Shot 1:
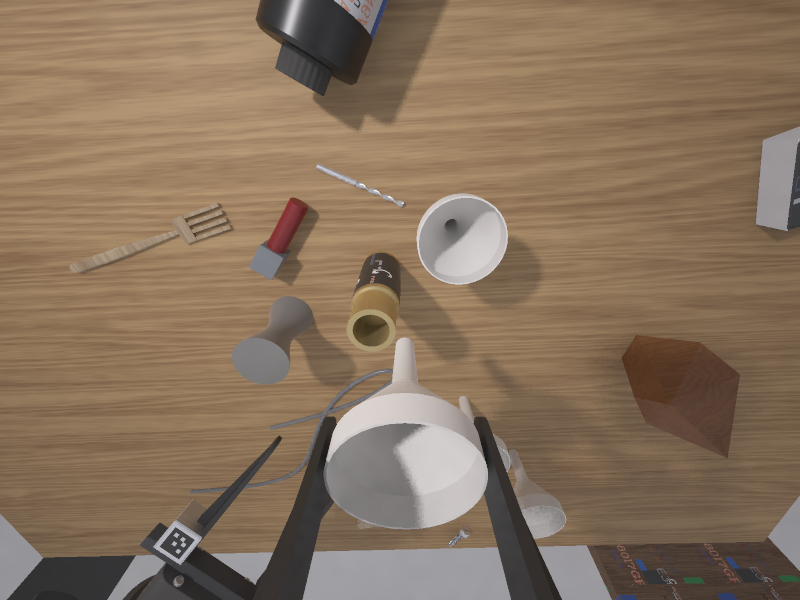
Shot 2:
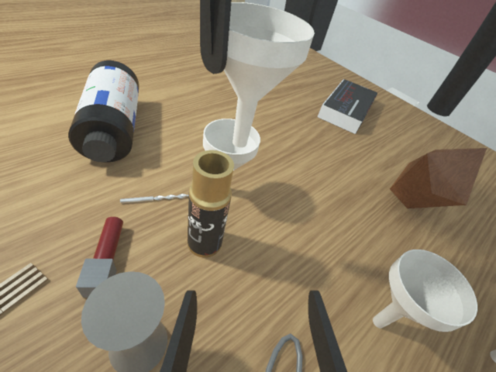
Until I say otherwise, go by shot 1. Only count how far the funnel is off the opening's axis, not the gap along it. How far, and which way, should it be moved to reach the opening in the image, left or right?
16.9 mm left
